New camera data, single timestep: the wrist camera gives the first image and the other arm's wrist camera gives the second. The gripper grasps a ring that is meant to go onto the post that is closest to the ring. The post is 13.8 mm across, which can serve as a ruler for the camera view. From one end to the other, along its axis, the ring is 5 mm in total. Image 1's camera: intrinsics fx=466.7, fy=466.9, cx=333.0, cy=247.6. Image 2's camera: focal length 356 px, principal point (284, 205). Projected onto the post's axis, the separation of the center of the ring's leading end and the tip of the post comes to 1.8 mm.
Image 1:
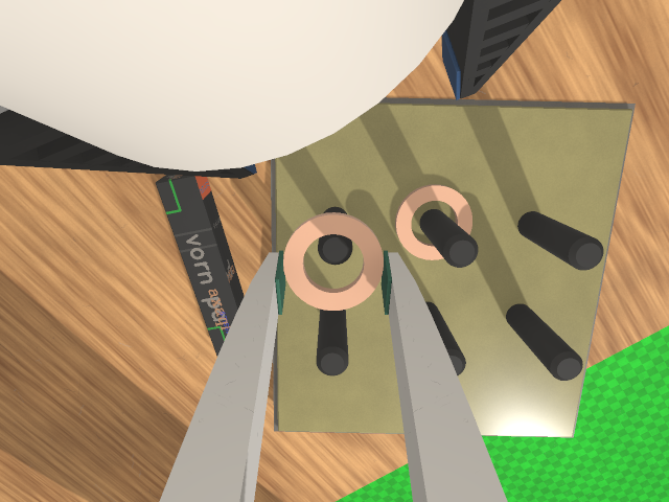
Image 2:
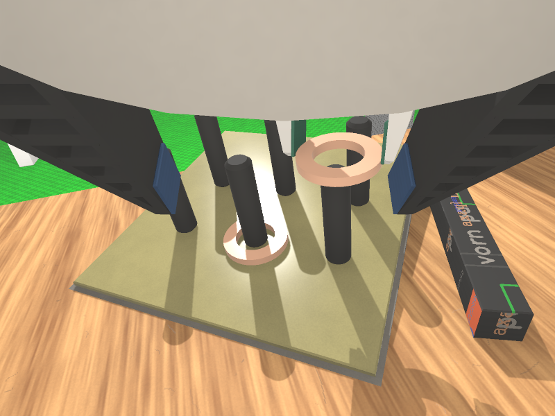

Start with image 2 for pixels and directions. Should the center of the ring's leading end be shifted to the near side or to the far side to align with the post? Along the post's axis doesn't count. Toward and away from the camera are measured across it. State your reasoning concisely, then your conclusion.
Image 2: leading end at (338, 162), post at (335, 170)
Image 1: leading end at (333, 260), post at (335, 249)
Let g be the gap along the axis, d the offset away from image 2's camera, and s the offset to the right in image 2
s ≈ 1.6 mm
In image 2 it looks 3.5 mm out along the axis: 0.83 g + 0.56 d = 3.5
In image 1 it looks 4.2 mm out along the axis: 0.27 g + 0.93 d + 0.23 s = 4.2
Solving: g = 1.8 mm, d = 3.6 mm
Answer: near side
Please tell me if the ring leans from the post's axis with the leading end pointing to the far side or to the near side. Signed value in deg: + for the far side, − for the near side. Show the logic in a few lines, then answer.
If it were straight, the ring would be seen about 57° from end-on
It's seen about 57° from end-on
Its tail end leans 57 - 57 = 0°
Answer: 0
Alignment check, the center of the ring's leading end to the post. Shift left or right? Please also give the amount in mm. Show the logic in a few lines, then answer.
Leading end at (338, 162), post at (335, 170)
Gap along the axis ≈ 1.8 mm
Pushed straight on, it lands at (338, 165)
Its miss has a component of 3.7 px right
Scale that way ≈ 2.27 px/mm
Offset = 3.7 / 2.27 = 1.6 mm
Answer: 1.6 mm left
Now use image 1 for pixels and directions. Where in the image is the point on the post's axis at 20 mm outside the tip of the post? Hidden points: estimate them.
(335, 265)
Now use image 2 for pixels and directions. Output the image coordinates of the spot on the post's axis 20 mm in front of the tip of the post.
(333, 129)
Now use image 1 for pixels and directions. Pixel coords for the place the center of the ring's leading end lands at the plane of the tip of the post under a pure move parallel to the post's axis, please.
(333, 259)
